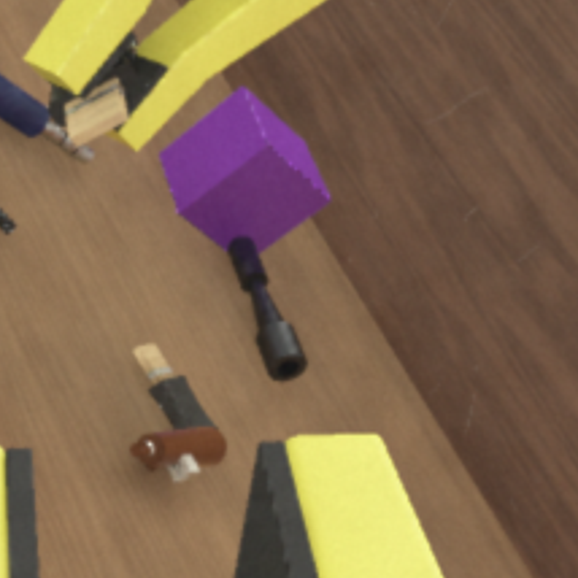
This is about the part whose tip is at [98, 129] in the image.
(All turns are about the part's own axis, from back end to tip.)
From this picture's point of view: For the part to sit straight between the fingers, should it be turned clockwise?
No
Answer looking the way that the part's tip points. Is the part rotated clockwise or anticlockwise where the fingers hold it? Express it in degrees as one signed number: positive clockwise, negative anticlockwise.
-12
